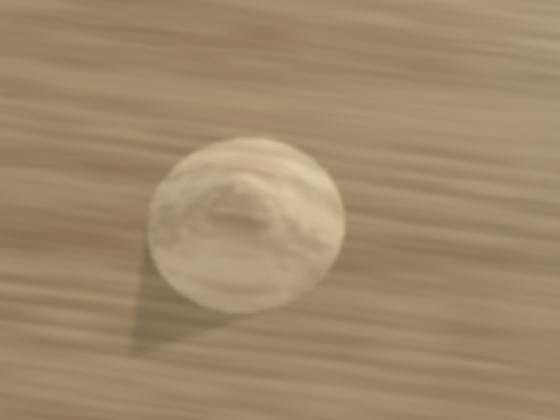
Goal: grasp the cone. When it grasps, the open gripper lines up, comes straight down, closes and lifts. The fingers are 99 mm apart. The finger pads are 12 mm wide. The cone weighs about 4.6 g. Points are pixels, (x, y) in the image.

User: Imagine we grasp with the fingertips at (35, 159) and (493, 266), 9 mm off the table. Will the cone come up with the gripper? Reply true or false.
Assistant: false
